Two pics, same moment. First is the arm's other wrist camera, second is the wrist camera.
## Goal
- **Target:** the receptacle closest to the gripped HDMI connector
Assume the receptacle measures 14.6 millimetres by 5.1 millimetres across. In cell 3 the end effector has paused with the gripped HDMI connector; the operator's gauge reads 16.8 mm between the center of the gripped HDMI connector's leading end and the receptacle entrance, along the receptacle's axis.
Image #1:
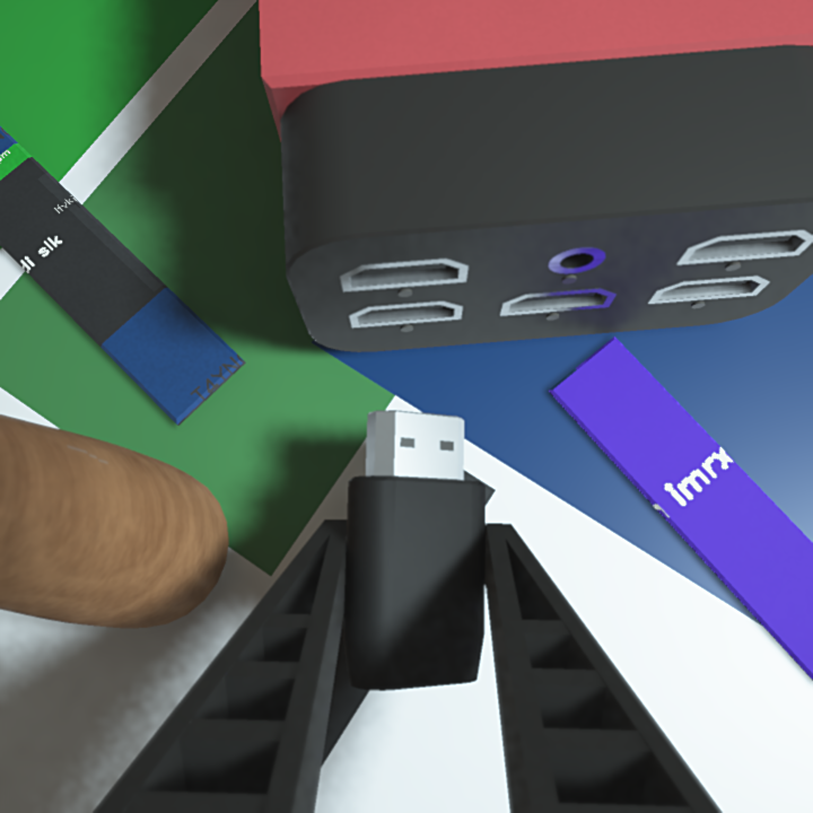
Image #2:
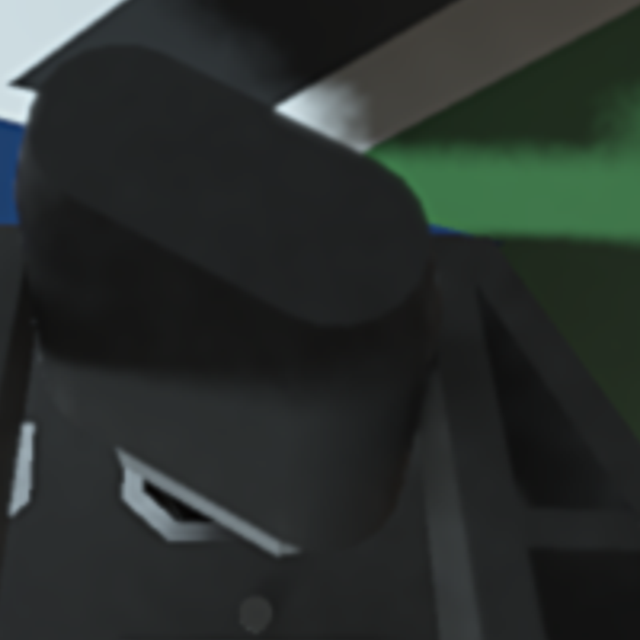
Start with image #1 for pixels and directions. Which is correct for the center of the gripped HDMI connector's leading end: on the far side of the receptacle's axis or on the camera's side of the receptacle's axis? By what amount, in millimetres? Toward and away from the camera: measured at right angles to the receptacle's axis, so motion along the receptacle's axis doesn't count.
3.8 mm to the camera's side

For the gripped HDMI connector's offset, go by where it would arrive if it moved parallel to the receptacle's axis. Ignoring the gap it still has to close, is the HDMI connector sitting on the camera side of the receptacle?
Yes

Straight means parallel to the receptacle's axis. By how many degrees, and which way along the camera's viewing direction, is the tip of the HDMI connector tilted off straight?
6° toward the camera

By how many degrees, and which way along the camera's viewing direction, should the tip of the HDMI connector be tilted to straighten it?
6° away from the camera

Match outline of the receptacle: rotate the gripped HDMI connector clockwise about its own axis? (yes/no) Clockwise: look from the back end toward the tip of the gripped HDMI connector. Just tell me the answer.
No

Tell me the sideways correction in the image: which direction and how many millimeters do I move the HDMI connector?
Left, 0.7 mm

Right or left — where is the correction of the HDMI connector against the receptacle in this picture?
Left
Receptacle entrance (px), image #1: (406, 313)
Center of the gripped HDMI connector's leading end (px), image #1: (419, 415)
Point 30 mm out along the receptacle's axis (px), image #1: (423, 513)
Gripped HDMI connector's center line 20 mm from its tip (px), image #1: (417, 561)
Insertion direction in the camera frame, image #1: [-0.08, -0.96, 0.27]
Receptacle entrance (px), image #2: (257, 480)
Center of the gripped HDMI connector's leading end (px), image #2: (219, 476)
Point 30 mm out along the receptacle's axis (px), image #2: (208, 338)
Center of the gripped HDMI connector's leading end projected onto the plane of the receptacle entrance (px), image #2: (245, 542)
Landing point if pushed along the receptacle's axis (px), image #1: (410, 303)

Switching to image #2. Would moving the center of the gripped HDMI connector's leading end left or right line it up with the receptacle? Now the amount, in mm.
0.8 mm right

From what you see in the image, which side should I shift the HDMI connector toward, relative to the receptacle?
The right
